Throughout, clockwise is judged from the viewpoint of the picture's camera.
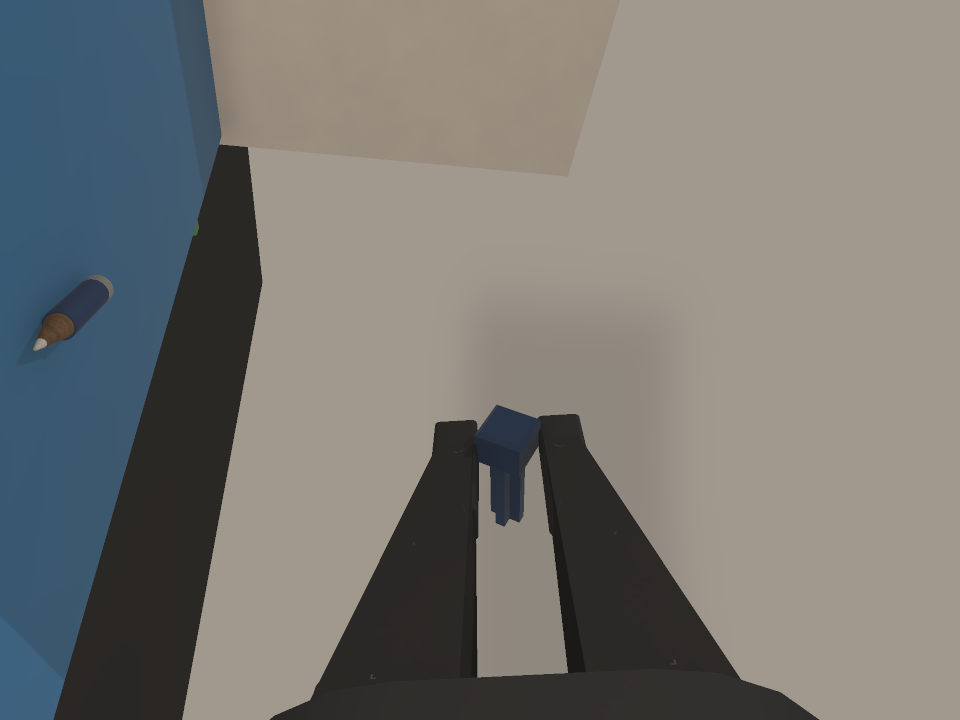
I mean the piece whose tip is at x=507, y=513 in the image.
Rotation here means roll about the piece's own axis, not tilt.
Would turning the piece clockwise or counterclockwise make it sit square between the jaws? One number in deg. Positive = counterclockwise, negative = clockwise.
28.5

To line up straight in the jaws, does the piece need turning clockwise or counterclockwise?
counterclockwise
